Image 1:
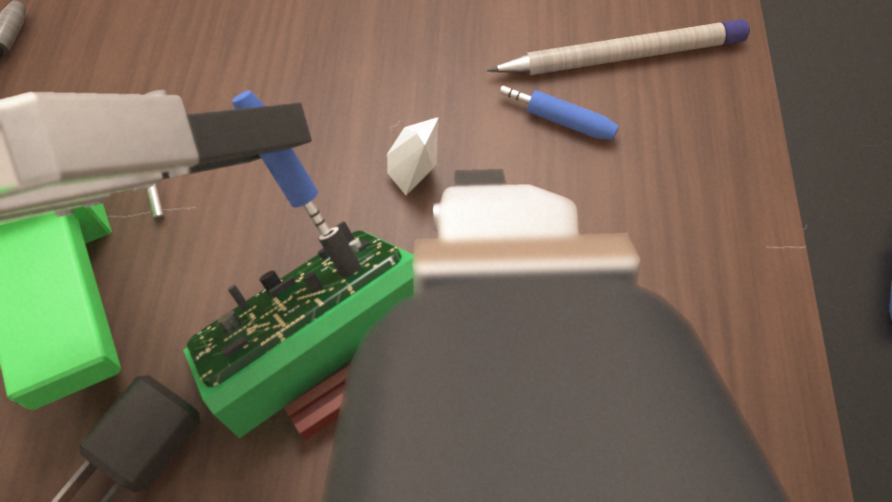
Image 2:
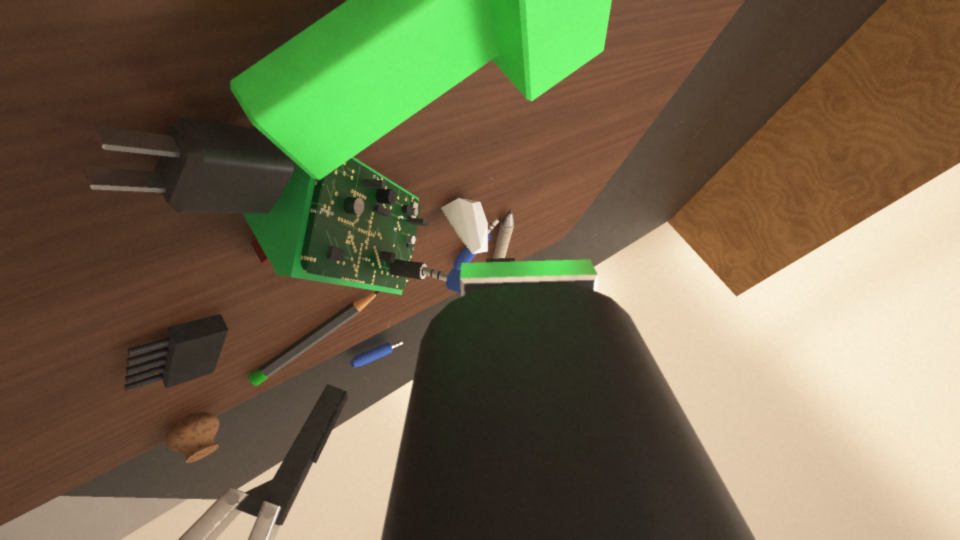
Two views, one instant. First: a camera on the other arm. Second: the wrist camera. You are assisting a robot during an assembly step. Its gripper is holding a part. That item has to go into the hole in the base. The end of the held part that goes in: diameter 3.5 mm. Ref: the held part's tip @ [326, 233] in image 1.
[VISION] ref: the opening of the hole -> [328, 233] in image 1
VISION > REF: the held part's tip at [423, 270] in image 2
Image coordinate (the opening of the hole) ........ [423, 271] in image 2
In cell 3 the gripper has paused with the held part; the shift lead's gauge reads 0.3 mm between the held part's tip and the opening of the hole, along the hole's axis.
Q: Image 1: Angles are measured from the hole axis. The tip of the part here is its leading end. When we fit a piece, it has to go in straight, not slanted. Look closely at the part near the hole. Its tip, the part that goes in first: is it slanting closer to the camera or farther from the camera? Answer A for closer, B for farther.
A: B
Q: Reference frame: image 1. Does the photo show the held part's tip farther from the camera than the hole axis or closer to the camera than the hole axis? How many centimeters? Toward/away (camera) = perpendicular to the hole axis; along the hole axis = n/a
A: 0.04 cm farther
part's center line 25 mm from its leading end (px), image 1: [286, 169]
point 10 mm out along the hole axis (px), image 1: [313, 207]
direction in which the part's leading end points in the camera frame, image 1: [0.40, 0.76, 0.51]
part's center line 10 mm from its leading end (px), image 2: [443, 276]
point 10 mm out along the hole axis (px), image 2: [444, 274]
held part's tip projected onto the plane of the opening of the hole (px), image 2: [423, 270]
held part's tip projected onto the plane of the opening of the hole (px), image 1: [326, 234]
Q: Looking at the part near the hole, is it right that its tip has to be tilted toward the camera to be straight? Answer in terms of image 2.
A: Yes
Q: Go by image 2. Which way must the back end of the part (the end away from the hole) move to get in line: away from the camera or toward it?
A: Away from the camera
